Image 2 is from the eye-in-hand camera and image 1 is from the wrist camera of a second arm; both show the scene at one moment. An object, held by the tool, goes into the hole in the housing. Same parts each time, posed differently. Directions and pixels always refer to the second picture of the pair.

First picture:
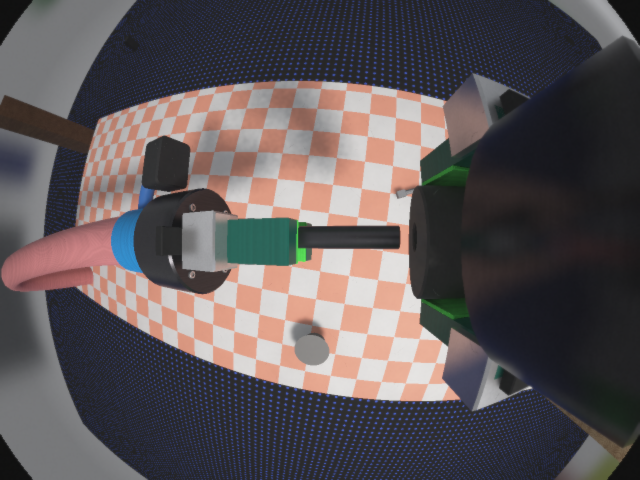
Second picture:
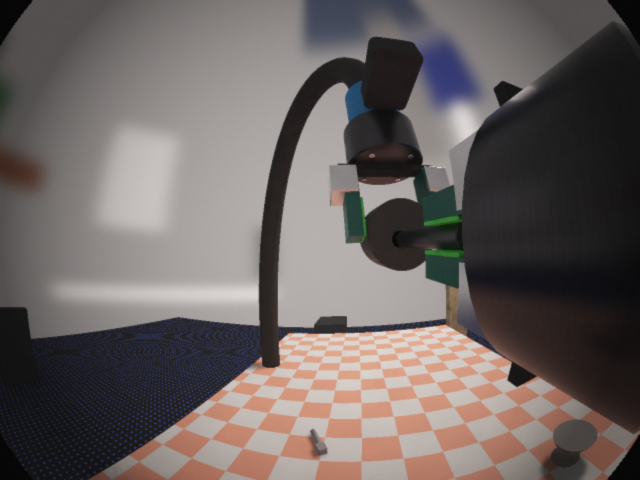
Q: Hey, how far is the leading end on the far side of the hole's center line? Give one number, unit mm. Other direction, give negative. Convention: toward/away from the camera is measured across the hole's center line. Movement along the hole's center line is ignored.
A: 0.0
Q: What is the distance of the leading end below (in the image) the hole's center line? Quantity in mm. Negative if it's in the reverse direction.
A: 0.0

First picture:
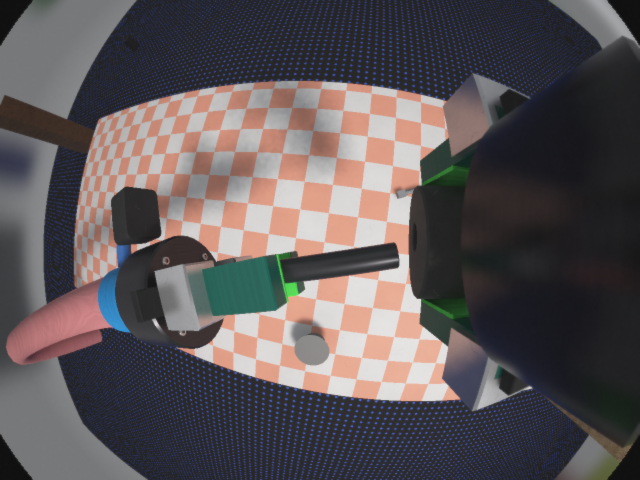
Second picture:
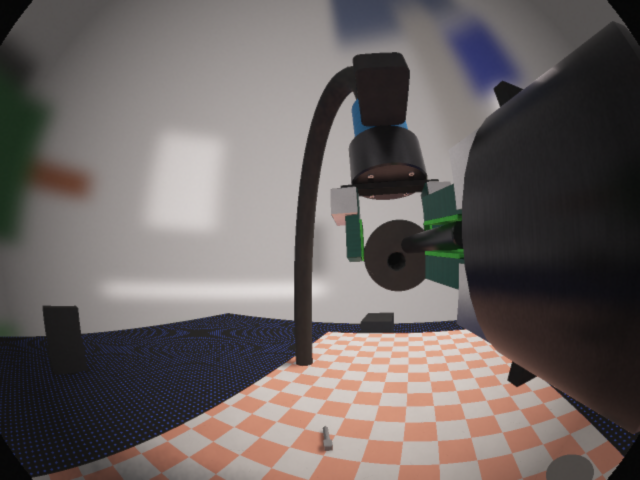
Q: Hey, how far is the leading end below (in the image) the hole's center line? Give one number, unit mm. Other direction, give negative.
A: -12.3
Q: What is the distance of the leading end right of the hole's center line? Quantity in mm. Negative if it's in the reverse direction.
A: 7.4

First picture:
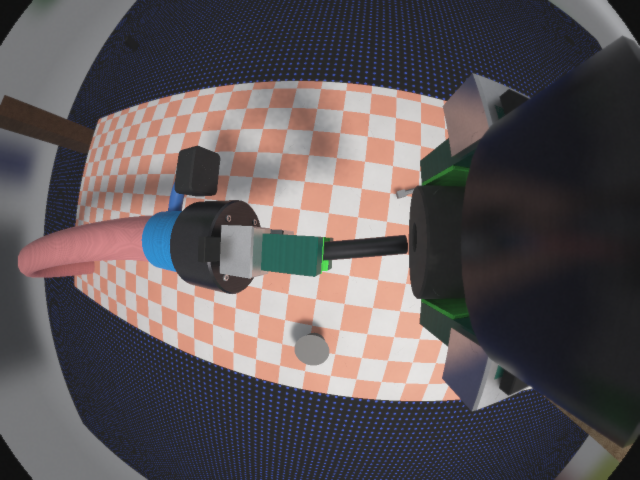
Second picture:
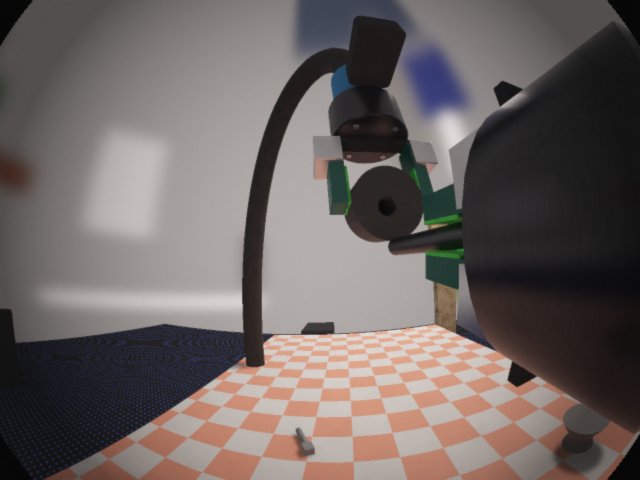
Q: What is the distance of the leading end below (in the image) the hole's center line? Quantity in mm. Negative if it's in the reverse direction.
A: 28.3
